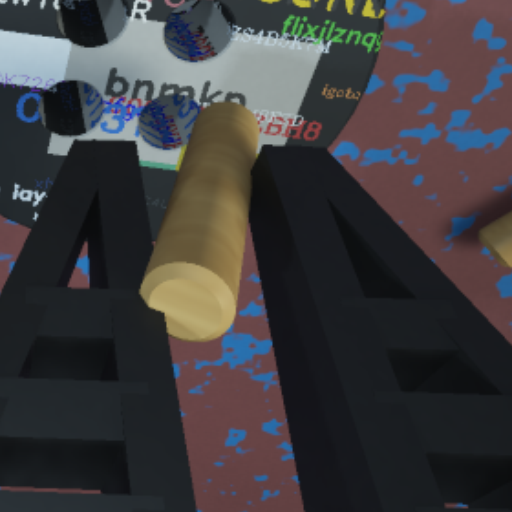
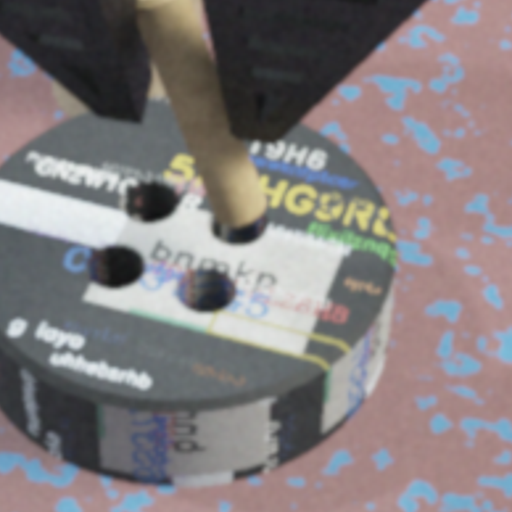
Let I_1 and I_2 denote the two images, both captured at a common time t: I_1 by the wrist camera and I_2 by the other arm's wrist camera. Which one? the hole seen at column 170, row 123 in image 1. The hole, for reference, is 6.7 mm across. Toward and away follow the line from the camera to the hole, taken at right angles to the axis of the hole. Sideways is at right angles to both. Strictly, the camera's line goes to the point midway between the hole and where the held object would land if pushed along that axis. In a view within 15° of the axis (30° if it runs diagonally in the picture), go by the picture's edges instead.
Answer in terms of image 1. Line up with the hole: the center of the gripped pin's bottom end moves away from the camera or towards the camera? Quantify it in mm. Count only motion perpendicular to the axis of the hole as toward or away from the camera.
Away, 2 mm
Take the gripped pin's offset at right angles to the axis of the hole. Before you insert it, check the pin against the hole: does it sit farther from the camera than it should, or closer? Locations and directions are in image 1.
Closer
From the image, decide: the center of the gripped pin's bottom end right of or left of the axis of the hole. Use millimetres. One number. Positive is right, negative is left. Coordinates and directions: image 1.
5
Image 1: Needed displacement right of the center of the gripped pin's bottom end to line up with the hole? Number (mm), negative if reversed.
-5
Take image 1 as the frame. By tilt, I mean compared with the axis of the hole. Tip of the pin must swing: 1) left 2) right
1
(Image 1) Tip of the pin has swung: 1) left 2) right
2
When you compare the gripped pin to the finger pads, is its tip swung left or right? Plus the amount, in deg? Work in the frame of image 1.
Right, 20°
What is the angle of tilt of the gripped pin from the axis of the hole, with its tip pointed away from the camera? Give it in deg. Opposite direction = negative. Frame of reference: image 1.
15
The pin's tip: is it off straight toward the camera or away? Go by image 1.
Away, by 15°.
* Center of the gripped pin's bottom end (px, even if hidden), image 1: (226, 127)
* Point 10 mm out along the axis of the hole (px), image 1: (191, 179)
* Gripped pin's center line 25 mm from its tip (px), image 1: (192, 278)
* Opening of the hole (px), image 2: (206, 289)
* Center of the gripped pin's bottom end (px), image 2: (242, 214)
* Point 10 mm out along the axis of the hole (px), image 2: (205, 225)
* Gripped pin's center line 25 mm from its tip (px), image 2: (165, 15)
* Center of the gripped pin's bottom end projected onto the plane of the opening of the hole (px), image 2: (241, 264)
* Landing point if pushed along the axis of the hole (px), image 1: (206, 86)
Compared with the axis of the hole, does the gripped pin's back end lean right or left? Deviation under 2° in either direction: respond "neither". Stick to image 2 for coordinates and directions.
Left
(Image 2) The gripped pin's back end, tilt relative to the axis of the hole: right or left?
Left
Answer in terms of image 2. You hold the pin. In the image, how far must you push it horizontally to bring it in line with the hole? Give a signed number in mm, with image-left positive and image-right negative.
+4 mm
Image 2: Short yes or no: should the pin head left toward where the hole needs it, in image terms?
Yes
